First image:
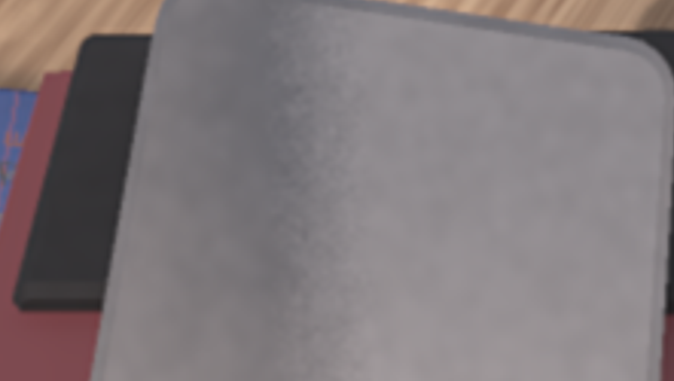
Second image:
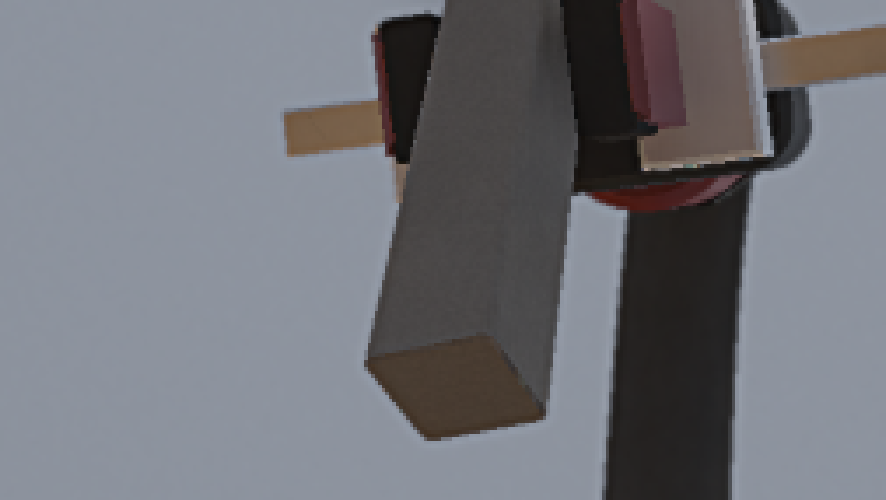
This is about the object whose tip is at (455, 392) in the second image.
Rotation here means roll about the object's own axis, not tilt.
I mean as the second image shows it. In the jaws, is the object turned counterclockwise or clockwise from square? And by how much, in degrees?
Counterclockwise, 9°

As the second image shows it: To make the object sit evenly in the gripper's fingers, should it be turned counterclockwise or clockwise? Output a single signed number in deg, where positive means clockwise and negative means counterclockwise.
9

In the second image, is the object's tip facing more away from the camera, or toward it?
Toward

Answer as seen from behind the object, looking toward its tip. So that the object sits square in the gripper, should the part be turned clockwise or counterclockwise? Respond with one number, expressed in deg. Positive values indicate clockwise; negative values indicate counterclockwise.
-9

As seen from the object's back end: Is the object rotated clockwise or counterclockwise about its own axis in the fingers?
Clockwise
